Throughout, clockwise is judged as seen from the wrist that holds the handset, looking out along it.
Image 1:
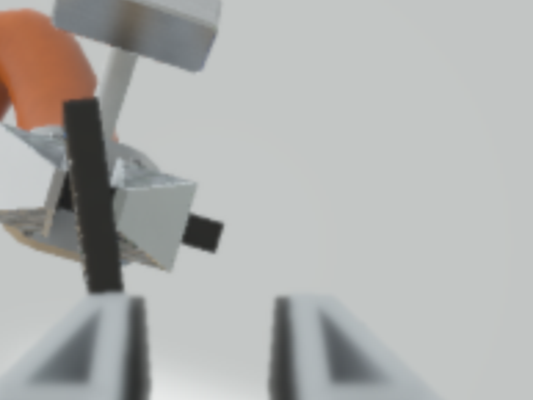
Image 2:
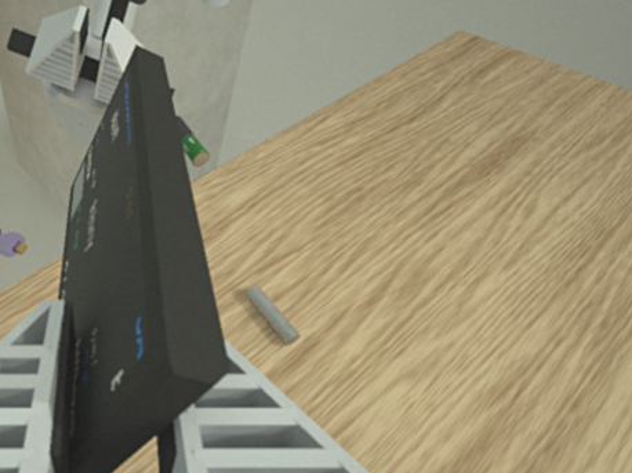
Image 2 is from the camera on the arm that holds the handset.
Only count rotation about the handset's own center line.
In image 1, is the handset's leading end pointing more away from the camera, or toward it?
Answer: Toward
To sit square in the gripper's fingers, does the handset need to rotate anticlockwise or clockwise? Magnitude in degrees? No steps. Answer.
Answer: Anticlockwise, 24.3 degrees
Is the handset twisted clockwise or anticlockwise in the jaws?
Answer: Clockwise
